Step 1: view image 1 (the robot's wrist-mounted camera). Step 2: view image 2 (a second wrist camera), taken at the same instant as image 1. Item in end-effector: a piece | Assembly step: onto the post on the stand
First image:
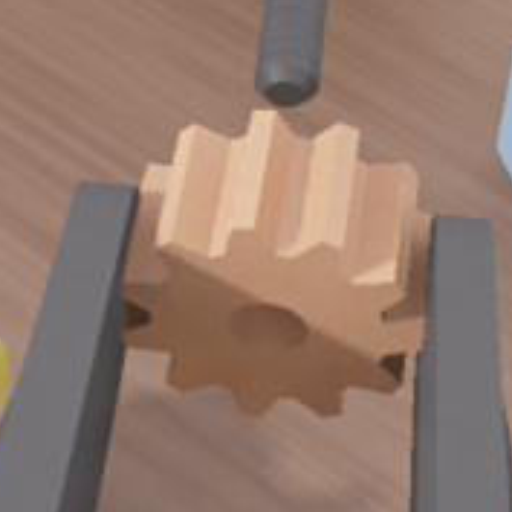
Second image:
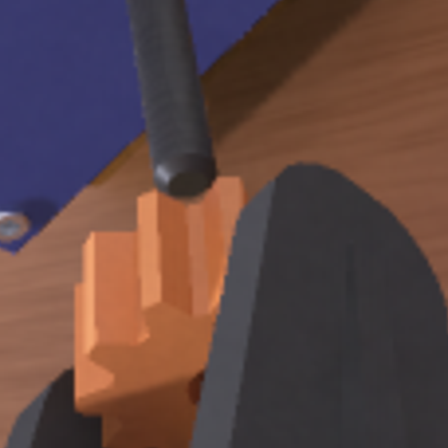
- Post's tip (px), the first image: (285, 94)
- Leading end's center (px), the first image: (288, 210)
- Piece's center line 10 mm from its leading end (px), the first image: (270, 315)
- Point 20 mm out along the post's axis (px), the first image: (261, 304)
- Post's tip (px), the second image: (187, 184)
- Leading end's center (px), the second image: (218, 276)
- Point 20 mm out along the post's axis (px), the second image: (219, 371)
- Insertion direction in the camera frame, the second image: [-0.19, -0.57, 0.80]
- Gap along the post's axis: 11.0 mm
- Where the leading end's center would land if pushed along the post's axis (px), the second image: (201, 178)
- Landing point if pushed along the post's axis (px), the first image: (300, 99)

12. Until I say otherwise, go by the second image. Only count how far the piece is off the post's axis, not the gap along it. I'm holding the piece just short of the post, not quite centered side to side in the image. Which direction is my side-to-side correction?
Leftward.

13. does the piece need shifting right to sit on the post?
no

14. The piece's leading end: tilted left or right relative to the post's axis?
Right

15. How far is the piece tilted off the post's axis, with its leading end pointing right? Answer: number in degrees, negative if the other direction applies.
4

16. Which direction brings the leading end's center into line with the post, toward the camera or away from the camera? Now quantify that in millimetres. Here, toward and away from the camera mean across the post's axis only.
0.5 mm away

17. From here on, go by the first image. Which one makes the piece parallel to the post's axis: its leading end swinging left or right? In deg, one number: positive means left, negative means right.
3
